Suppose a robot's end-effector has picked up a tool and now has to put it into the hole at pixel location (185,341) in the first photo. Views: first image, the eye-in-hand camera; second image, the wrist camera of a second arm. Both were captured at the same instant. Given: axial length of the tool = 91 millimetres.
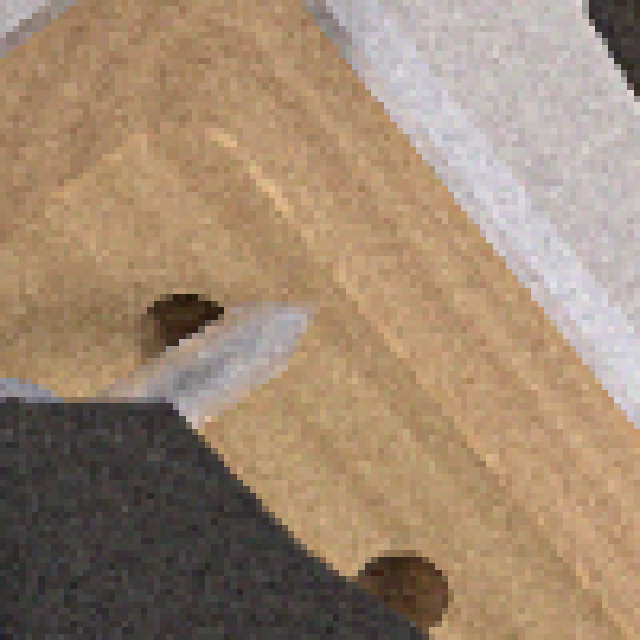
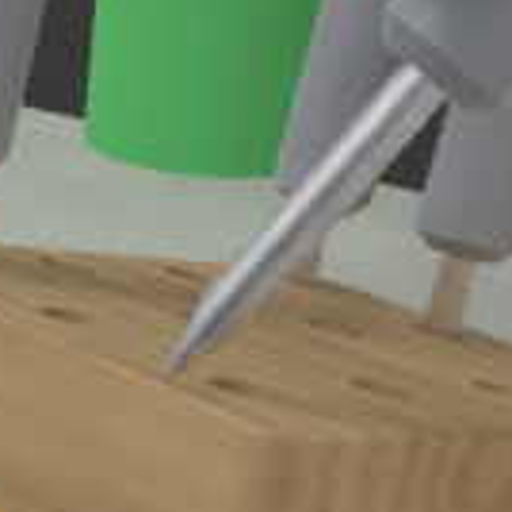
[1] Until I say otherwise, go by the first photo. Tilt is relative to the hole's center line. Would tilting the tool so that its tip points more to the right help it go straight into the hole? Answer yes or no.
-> no
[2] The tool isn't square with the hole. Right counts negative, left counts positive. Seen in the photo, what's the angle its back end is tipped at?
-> 25.6°
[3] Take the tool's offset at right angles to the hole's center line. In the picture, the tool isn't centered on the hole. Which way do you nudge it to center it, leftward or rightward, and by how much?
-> Leftward, 7.6 mm
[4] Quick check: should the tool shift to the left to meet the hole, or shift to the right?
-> It should shift to the left.
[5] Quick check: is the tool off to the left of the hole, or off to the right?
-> It's off to the right.
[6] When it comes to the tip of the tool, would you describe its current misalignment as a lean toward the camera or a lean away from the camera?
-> Away
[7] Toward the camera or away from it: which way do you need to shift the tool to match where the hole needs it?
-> Away
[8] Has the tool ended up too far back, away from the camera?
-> No
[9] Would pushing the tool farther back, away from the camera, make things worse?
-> No
